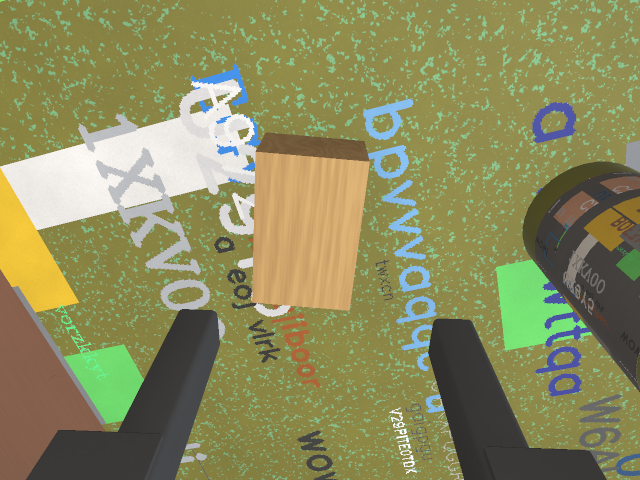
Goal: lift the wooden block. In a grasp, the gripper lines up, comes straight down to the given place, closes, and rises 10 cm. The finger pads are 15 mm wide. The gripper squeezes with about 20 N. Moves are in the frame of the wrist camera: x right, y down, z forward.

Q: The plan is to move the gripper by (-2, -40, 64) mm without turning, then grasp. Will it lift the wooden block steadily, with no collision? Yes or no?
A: Yes

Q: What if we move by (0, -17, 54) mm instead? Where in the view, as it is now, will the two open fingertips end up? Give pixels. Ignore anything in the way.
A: (246, 265) and (399, 270)

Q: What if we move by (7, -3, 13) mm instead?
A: (247, 312) and (441, 319)

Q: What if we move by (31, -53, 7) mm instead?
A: (320, 160) and (523, 167)

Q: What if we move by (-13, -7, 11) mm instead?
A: (187, 300) and (383, 307)
